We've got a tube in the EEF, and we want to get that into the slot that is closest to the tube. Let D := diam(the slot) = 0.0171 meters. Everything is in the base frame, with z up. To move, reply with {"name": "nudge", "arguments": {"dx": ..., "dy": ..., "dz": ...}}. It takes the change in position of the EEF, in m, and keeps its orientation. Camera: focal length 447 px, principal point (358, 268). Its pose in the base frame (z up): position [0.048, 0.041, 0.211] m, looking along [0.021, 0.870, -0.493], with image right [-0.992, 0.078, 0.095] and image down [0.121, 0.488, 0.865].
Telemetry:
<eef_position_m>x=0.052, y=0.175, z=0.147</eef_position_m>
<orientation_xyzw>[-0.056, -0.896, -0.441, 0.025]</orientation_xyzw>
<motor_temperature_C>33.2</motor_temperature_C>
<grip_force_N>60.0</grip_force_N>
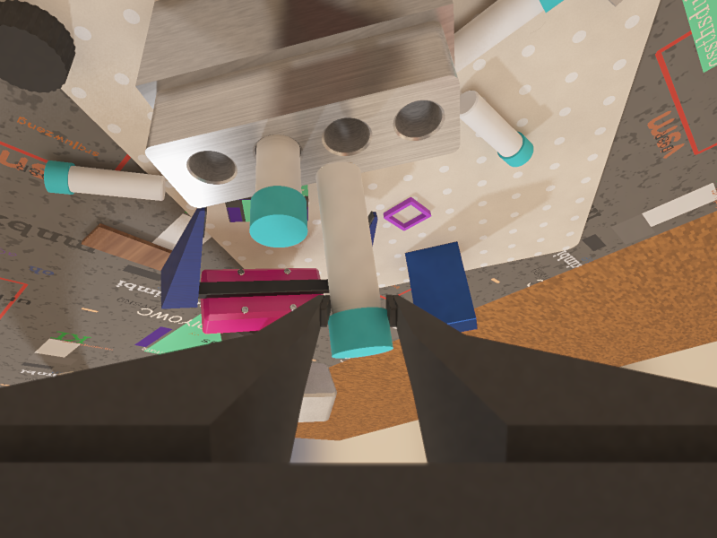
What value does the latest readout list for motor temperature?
33.2 C
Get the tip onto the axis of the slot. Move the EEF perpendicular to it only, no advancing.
{"name": "nudge", "arguments": {"dx": -0.005, "dy": -0.002, "dz": 0.000}}
